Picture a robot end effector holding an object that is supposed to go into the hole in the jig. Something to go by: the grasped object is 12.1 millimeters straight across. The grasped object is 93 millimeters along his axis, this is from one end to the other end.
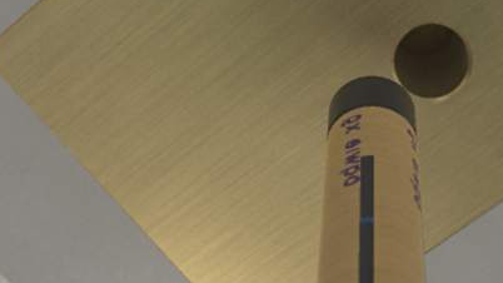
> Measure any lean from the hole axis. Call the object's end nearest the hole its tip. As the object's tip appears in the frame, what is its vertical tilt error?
Tip tilted up
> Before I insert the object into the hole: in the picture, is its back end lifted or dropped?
Dropped
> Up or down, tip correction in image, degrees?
Down 15°
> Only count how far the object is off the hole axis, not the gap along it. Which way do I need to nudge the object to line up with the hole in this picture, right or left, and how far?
Right, 10 mm
